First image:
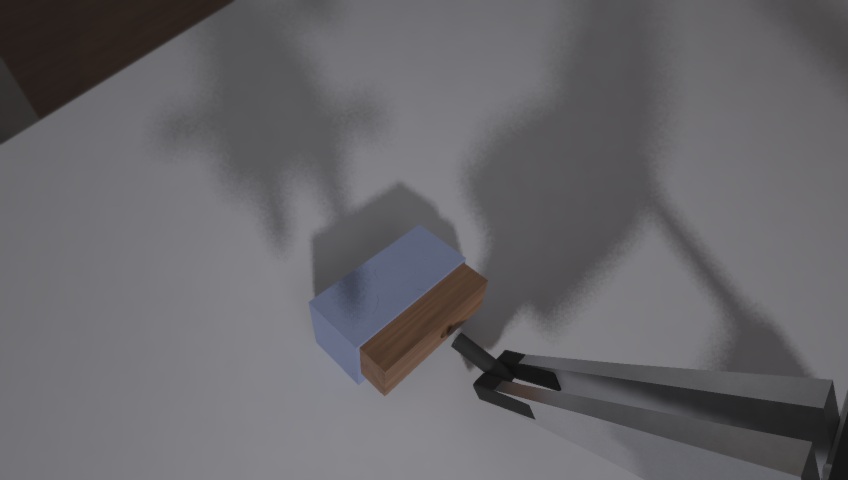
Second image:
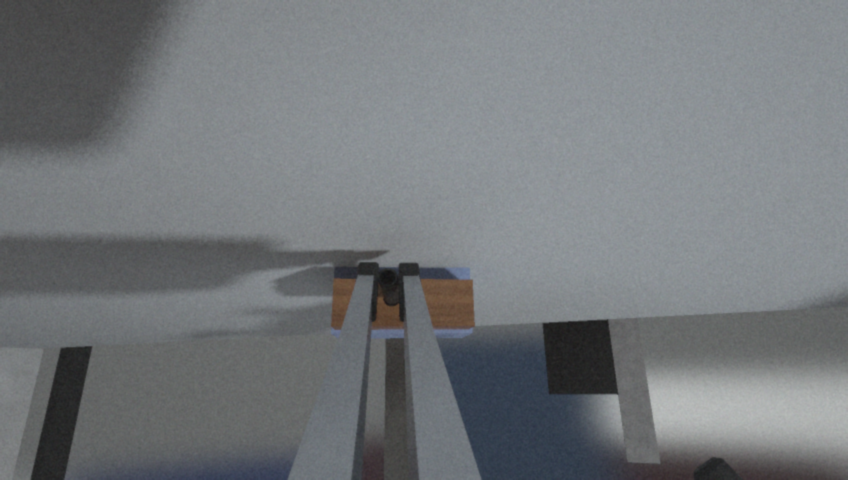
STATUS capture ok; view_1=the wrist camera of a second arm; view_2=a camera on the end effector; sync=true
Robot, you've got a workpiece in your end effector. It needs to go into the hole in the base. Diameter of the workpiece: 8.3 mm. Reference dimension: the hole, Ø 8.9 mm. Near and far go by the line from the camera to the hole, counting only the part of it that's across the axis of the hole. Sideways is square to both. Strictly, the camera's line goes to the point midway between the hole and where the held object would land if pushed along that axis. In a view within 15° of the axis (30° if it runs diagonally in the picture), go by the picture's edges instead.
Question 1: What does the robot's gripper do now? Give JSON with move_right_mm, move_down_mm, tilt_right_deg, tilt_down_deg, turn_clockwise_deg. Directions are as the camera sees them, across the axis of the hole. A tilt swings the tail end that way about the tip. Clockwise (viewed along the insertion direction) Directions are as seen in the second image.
{"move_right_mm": -0.2, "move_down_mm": 0.0, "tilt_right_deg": 4, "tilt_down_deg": 4, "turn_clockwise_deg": 0}
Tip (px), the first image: (456, 339)
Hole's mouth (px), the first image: (446, 330)
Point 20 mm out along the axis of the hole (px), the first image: (478, 357)
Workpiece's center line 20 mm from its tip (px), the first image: (490, 366)
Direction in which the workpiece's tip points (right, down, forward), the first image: [-0.77, -0.55, 0.34]
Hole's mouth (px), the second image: (391, 297)
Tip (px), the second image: (392, 295)
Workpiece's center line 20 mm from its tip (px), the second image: (389, 284)
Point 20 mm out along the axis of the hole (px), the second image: (392, 290)
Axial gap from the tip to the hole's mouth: 7 mm
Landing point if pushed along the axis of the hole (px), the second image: (392, 297)
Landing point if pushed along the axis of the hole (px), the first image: (446, 331)
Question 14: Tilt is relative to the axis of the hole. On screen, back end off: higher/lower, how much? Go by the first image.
Higher, 2°
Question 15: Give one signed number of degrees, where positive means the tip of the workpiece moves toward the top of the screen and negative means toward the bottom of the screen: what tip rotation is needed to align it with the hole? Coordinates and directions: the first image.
2
